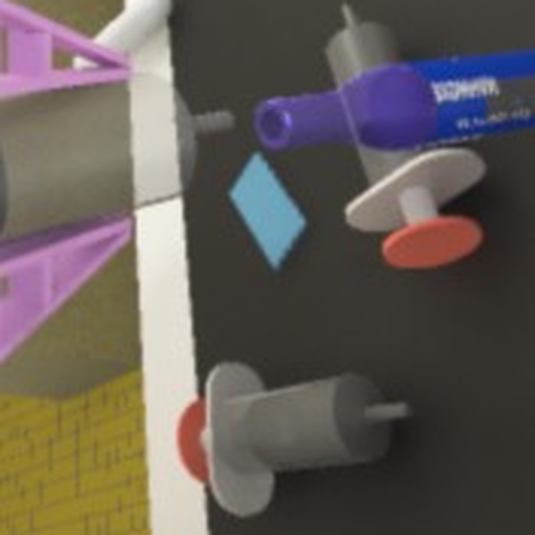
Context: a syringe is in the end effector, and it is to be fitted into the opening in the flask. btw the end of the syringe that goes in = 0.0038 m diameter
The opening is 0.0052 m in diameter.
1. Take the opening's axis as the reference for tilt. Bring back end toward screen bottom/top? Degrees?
Toward screen top, 4°
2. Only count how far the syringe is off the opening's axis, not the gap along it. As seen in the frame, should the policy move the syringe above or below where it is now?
Below
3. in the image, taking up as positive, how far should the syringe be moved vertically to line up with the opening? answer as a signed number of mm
-2 mm
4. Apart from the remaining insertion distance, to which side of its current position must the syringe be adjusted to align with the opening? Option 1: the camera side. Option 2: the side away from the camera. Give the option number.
1
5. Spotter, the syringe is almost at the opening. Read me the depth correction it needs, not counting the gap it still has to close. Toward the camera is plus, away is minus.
+7 mm
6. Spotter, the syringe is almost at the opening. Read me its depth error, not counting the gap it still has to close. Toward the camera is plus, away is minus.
-7 mm
